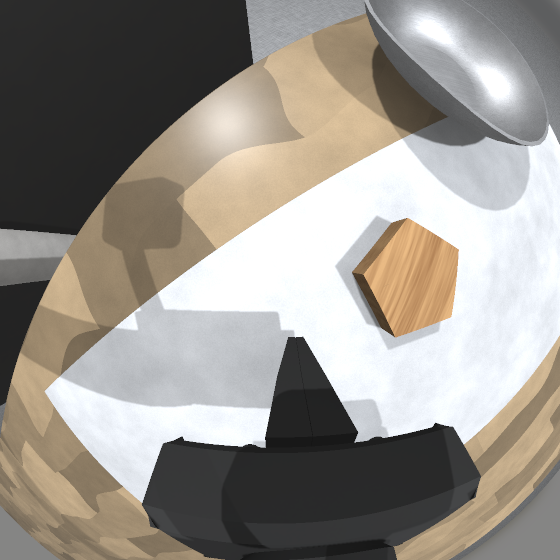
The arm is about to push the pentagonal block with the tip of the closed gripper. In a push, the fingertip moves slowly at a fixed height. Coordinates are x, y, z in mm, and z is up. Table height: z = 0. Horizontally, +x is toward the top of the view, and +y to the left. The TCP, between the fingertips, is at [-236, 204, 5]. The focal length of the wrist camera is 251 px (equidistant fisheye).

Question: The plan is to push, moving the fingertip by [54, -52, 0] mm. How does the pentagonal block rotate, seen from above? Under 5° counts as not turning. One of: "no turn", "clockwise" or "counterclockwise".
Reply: clockwise

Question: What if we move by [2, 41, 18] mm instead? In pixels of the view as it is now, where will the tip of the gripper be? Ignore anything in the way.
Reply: [215, 356]

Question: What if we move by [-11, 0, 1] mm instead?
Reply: [294, 366]
